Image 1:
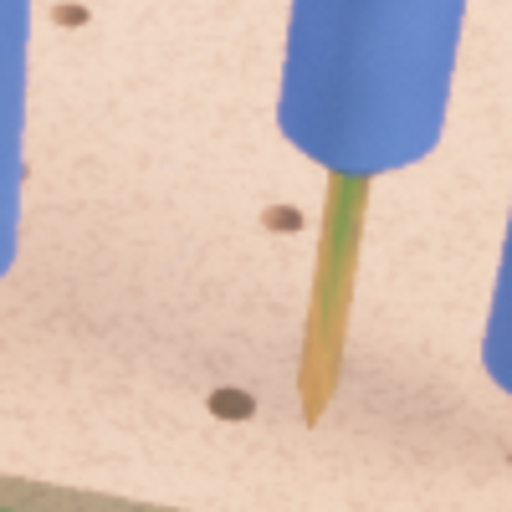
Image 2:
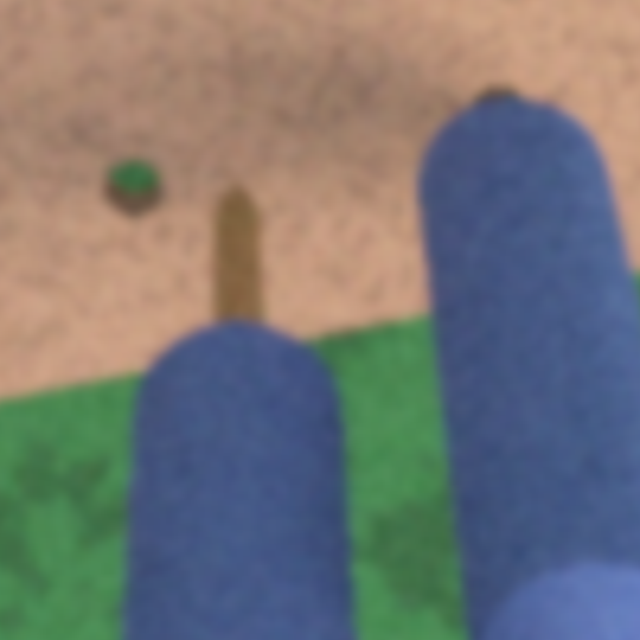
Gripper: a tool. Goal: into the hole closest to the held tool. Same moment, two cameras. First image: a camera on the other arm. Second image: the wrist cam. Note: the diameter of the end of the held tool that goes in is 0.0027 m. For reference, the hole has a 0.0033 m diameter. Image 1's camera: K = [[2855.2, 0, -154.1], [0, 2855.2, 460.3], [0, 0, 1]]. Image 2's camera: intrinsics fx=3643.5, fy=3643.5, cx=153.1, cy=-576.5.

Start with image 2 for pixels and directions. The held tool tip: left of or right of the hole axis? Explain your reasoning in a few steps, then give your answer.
Tip at (236, 185), hole at (134, 189)
Gap along the axis ≈ 0.2 mm
Pushed straight in, it lands at (236, 184)
Its miss has a component of 102.2 px right
Scale that way ≈ 18.7 px/mm
Offset = 102.2 / 18.7 = 5.5 mm
Answer: Right
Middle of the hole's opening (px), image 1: (231, 404)
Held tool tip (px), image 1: (310, 427)
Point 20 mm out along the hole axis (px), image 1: (262, 166)
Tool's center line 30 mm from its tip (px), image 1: (369, 54)
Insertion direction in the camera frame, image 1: [0.00, 0.72, 0.70]
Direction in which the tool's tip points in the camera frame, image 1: [0.00, 0.72, 0.70]
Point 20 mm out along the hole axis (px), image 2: (123, 368)
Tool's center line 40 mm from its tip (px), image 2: (238, 588)
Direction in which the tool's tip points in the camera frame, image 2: [0.02, -0.23, 0.97]
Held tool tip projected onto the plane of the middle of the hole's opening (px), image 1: (310, 429)
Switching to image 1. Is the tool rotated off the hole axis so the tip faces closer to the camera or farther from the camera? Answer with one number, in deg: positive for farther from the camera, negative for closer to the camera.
0
